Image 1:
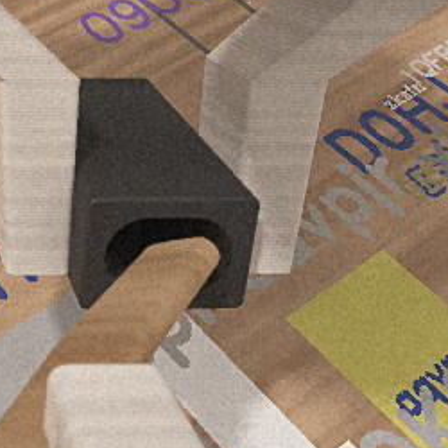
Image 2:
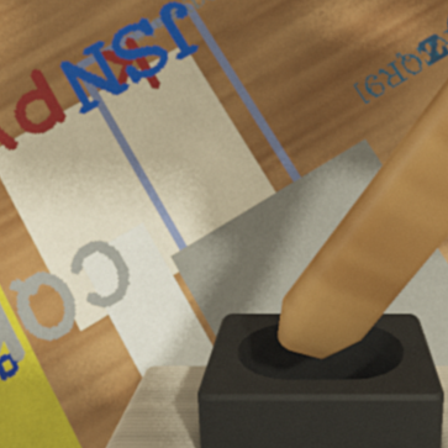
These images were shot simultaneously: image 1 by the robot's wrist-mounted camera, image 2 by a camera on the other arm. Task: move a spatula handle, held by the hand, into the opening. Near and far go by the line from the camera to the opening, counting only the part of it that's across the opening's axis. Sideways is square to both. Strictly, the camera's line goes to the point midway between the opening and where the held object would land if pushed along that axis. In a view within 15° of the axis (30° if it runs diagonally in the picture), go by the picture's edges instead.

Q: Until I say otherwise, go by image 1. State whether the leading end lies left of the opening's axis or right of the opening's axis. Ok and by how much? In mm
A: Right, 2.9 mm
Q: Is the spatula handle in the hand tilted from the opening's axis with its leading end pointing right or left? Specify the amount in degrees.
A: Right, 23 degrees
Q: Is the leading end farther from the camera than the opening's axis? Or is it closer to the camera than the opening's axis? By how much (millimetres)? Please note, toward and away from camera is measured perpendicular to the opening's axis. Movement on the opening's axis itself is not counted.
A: Closer, 0.8 mm
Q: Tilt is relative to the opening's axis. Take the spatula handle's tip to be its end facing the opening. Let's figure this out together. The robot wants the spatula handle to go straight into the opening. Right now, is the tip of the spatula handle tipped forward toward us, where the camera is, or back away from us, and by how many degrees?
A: Back away from us, 26 degrees.
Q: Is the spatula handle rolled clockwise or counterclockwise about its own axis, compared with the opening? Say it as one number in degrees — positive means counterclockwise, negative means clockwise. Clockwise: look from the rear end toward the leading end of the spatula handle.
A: 22
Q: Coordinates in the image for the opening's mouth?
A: (168, 256)
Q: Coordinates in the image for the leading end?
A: (188, 247)
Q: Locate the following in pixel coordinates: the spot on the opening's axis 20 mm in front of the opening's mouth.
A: (221, 341)
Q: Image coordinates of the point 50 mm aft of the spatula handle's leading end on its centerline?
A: (46, 420)
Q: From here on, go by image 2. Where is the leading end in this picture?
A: (302, 345)
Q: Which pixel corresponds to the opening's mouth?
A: (320, 348)
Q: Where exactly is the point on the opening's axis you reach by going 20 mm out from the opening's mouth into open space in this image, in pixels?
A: (320, 167)
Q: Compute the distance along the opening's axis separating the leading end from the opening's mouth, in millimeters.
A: 1.7 mm
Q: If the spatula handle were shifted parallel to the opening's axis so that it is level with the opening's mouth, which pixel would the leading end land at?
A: (302, 360)
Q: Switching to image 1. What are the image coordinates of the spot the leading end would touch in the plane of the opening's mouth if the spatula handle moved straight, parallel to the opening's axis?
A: (183, 241)
